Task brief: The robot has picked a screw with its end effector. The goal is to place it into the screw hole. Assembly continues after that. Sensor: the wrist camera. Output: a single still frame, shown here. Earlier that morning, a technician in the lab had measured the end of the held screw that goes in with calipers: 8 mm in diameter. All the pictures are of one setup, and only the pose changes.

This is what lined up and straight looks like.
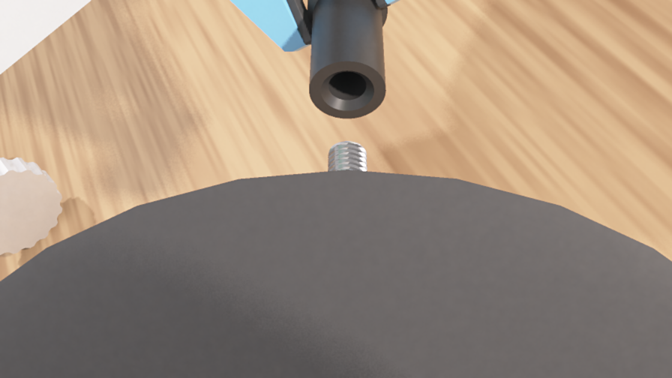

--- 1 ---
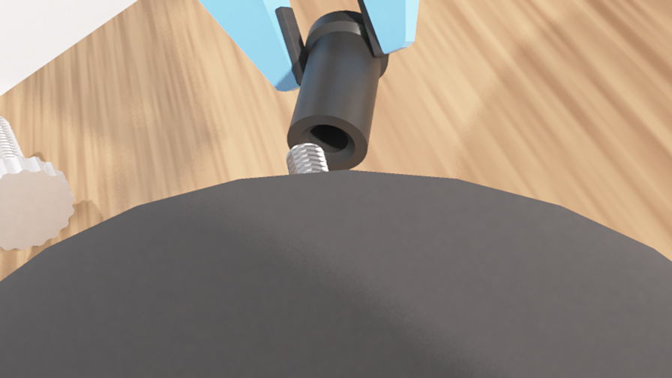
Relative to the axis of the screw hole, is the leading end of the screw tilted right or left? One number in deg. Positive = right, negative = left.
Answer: -20.1
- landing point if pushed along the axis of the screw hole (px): [308, 138]

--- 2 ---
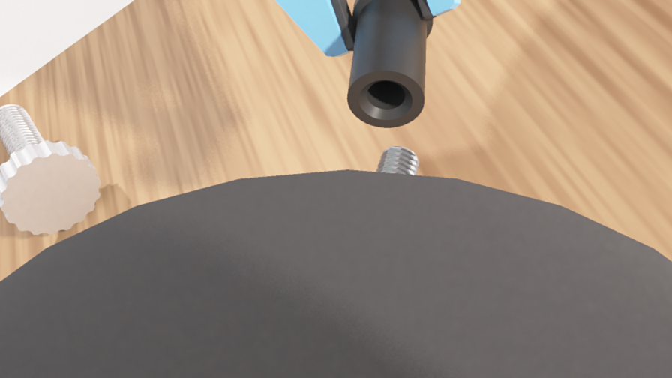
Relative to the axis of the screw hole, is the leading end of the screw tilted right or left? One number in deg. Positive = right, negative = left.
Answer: 10.0
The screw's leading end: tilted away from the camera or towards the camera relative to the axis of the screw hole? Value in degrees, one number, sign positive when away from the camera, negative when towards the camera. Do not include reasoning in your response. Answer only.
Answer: 0.8
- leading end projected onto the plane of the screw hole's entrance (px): [403, 100]

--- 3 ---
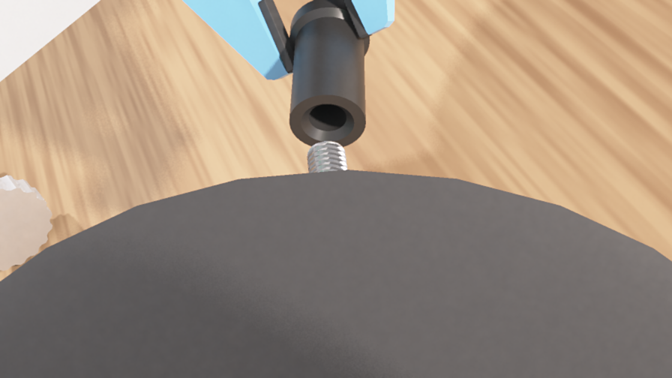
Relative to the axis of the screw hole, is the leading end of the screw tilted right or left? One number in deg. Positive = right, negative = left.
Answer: -6.2
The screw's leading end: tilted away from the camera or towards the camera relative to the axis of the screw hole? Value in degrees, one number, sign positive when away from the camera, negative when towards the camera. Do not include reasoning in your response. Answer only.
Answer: 0.0
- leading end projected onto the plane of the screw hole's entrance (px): [327, 106]

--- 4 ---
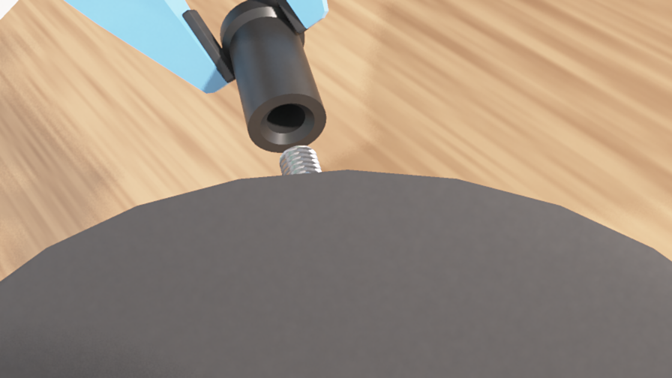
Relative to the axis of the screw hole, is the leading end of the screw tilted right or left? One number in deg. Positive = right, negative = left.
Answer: 0.0
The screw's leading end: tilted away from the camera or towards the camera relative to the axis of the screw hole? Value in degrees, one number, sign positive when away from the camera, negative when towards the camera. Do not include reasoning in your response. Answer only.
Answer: 0.0
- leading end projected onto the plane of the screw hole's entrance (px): [287, 124]

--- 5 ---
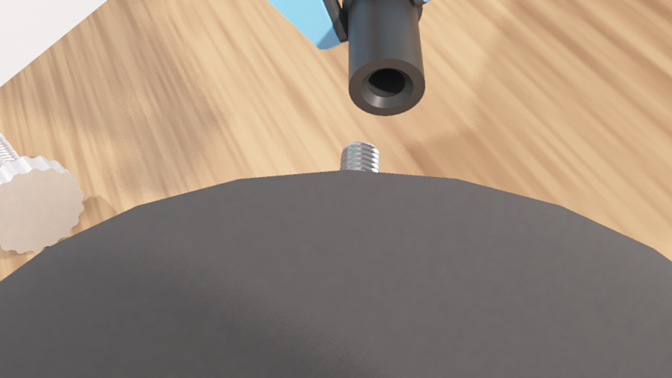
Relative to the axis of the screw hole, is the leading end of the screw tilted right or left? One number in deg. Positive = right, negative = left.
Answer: 3.8
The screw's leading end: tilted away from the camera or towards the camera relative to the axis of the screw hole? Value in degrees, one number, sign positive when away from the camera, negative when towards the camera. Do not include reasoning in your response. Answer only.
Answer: 0.3
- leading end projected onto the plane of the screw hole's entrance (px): [359, 88]

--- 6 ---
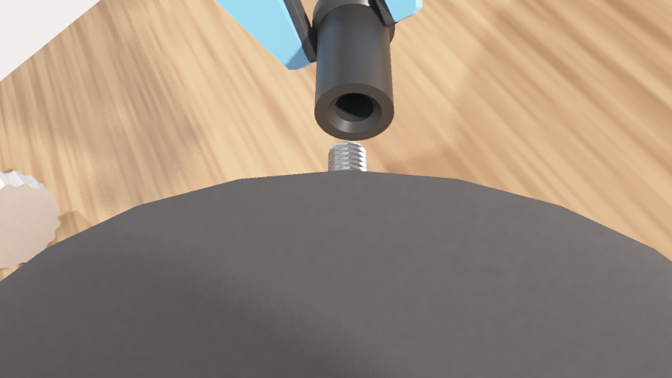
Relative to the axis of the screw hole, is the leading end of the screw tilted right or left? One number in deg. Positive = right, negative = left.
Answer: -0.1
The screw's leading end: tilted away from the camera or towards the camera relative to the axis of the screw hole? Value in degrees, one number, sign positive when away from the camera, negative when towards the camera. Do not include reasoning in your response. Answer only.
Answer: 0.0
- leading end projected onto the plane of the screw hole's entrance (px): [347, 115]

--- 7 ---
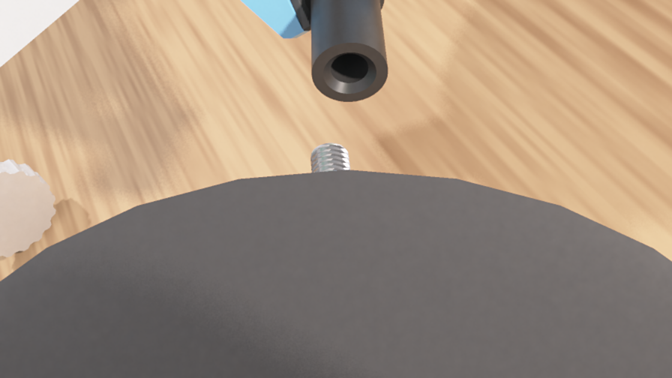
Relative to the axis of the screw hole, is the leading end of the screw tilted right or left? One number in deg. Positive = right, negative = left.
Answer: -3.0
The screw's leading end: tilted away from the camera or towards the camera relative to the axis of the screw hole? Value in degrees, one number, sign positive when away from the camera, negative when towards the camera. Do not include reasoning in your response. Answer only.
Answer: 0.5
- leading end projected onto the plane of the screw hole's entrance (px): [327, 83]
